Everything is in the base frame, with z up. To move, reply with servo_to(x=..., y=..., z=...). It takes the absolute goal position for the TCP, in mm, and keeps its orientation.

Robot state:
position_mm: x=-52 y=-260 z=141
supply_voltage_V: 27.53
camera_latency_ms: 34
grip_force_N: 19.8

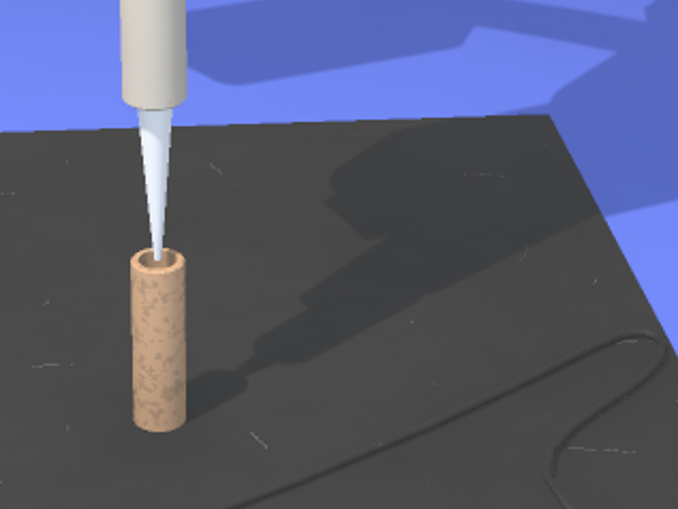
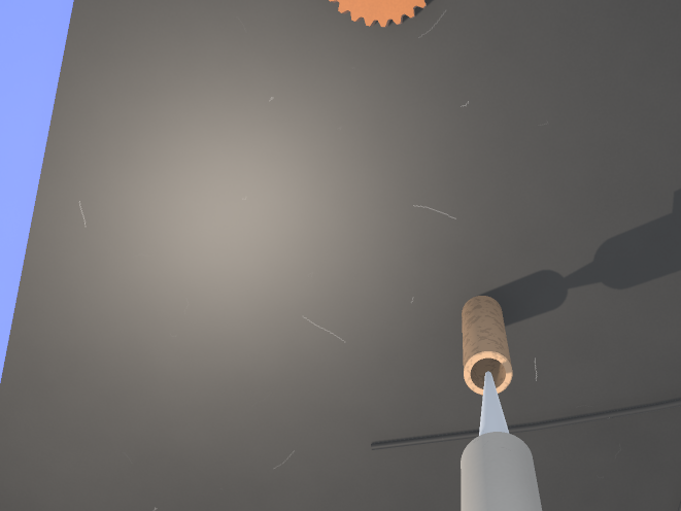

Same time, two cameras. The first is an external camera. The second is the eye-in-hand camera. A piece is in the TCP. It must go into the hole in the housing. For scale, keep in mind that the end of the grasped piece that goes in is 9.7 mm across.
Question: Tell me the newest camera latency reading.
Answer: 34 ms
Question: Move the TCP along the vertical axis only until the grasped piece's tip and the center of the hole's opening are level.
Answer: servo_to(x=-52, y=-260, z=141)
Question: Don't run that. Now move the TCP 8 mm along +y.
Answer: servo_to(x=-52, y=-252, z=141)
